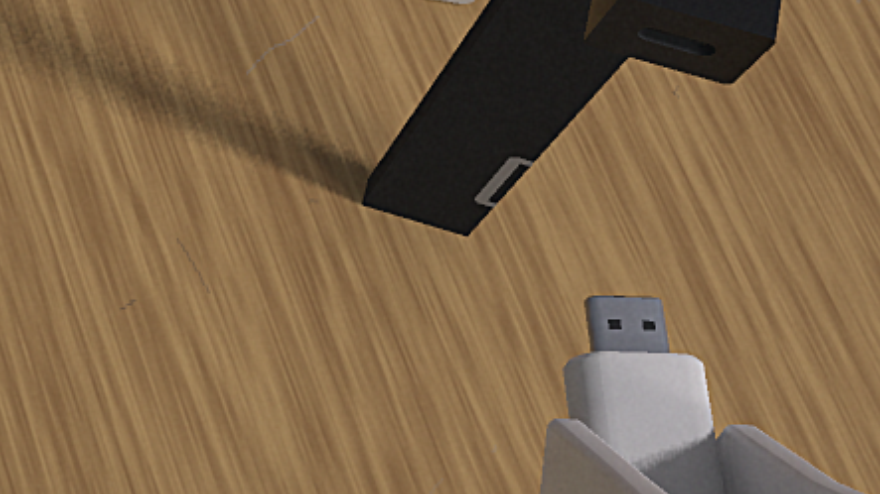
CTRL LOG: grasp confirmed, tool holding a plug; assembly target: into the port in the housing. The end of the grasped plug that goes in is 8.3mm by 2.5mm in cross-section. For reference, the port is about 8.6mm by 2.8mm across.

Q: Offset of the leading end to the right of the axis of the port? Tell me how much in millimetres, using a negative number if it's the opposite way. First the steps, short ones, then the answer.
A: Leading end at [622, 299], port at [676, 41]
Gap along the axis ≈ 30.4 mm
Pushed straight in, it lands at [663, 58]
Its miss has a component of 10.9 px to the left
Scale that way ≈ 9.6 px/mm
Offset = 10.9 / 9.6 = 1.1 mm
Answer: -1.1
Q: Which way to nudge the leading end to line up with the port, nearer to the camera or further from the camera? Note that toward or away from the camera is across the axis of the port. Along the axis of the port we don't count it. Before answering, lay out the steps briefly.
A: Leading end at [622, 299], port at [676, 41]
Gap along the axis ≈ 30.4 mm
Pushed straight in, it lands at [663, 58]
Its miss has a component of 17.8 px further from the camera
Scale that way ≈ 4.66 px/mm
Offset = 17.8 / 4.66 = 3.8 mm
Answer: nearer
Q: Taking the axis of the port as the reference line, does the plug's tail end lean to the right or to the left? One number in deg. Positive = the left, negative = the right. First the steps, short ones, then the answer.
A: Leading end at [622, 299]
10 mm back along its center line: [635, 389]
If it were straight, that would be at [608, 385]
The difference has a component of 28.0 px to the right
At about 10.34 px/mm, that's 28.0 / 10.34 = 2.7 mm
Its tail end leans asin(2.7 / 10) = 16° that way, so its leading end points to the left
Answer: -16
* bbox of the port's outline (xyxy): [637, 27, 716, 55]
